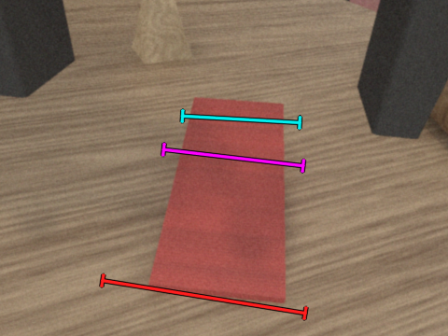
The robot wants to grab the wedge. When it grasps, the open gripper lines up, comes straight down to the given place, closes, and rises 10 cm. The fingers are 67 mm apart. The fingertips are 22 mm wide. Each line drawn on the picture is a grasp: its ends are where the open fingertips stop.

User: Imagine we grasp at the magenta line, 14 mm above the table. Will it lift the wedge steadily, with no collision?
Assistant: Yes.
